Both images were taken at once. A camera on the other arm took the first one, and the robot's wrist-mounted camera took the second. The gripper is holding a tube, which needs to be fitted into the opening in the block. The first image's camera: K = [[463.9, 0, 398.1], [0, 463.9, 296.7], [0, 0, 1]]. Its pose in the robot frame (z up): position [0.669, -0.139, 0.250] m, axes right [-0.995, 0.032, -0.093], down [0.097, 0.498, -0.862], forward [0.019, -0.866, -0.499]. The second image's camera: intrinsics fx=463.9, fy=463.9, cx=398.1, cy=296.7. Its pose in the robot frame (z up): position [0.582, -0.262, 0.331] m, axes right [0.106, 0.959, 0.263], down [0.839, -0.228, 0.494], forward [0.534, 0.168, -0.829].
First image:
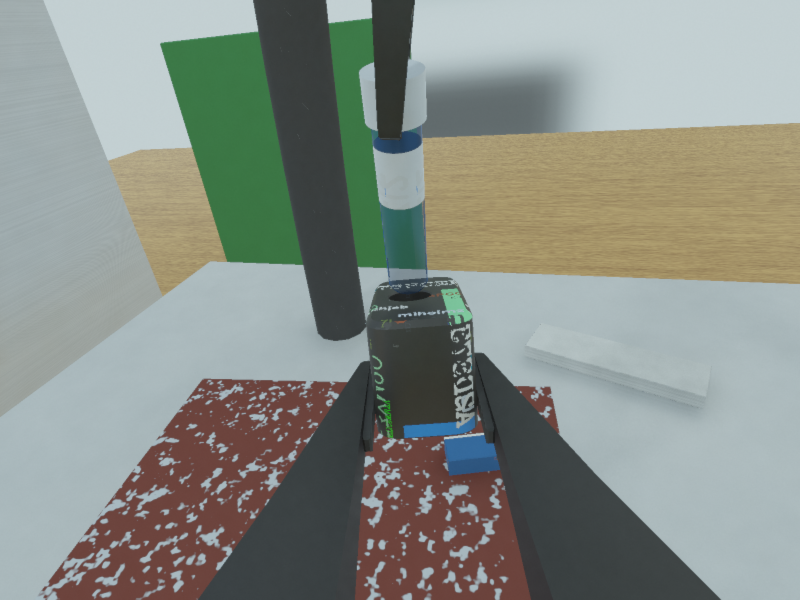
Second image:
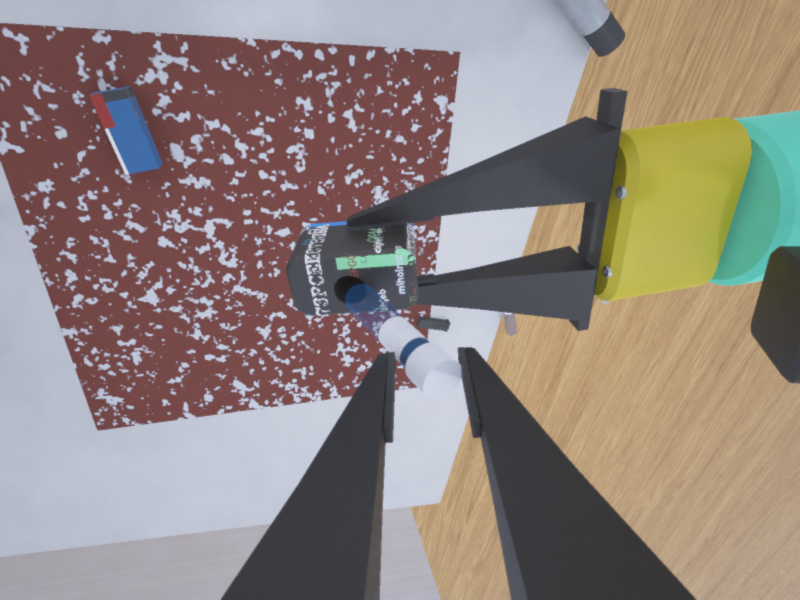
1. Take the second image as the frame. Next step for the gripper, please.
Swing the tube's tail end 28° left and 9° away from the camera, pivoting on its tip. Move the tube 3.1 mm left and 0.8 mm away from the camera. Then push it straight in.
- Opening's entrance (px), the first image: [409, 295]
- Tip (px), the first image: [408, 282]
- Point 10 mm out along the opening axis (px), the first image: [406, 259]
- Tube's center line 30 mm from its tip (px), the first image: [400, 182]
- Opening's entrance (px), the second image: [350, 290]
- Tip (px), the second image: [357, 296]
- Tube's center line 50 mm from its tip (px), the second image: [435, 372]
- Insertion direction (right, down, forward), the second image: [0.00, -0.53, 0.85]
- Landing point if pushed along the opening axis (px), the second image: [358, 289]
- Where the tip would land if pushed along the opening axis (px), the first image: [409, 298]
